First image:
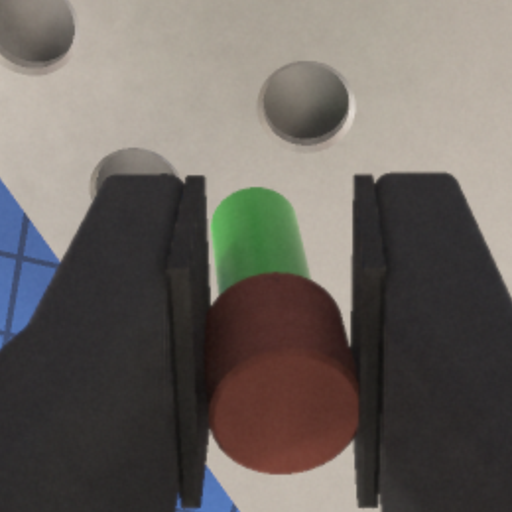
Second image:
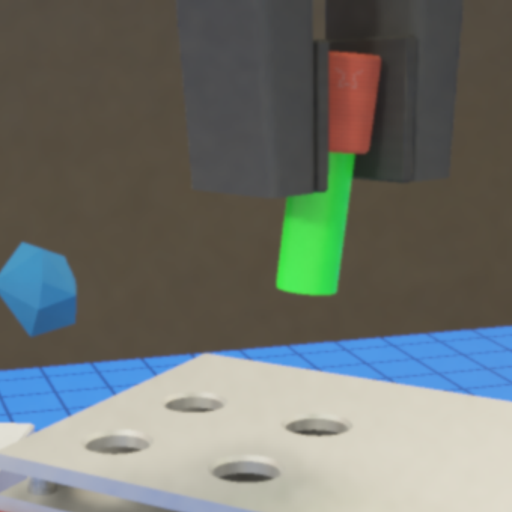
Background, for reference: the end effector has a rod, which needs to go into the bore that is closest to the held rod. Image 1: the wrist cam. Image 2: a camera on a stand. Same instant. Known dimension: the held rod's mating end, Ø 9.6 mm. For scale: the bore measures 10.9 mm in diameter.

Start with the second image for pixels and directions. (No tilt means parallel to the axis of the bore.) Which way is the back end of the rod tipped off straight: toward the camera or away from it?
The back end is tipped away from the camera.
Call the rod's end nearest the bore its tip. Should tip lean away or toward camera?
away
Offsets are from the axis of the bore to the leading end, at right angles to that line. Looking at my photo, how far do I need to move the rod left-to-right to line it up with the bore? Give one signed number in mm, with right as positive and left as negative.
+2.6 mm
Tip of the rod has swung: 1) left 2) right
1
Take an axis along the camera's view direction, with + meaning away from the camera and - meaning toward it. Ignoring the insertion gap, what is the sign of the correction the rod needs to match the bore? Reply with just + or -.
+
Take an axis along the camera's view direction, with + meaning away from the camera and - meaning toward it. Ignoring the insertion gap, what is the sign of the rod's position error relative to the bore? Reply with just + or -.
-
